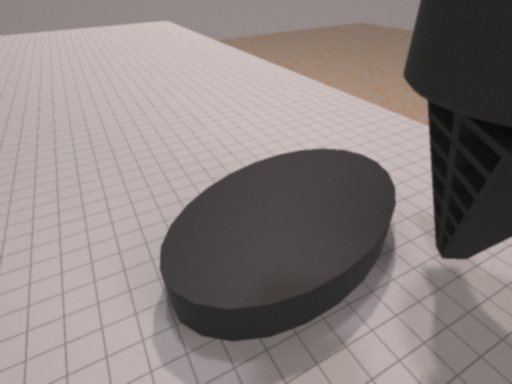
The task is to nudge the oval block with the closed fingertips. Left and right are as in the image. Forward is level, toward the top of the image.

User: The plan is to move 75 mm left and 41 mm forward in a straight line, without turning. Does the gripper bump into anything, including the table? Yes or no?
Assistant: Yes
